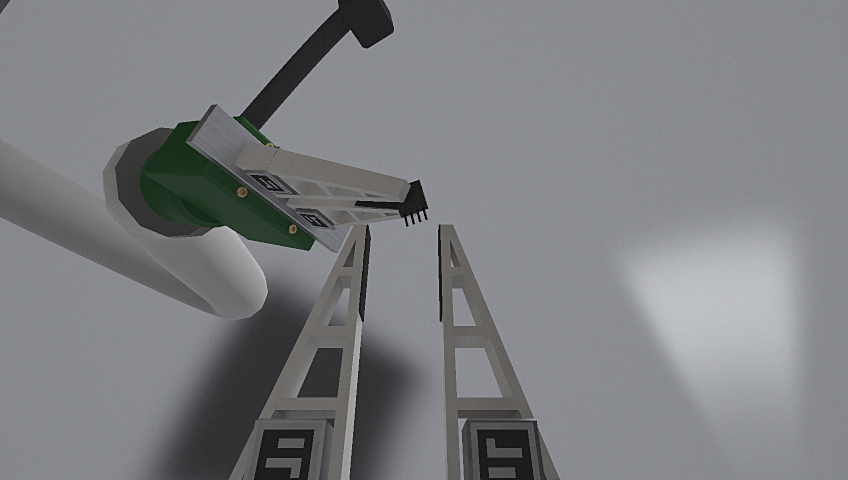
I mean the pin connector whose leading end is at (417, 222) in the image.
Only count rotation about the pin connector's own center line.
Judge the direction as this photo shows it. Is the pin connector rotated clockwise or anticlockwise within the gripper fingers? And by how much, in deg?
clockwise, 12°
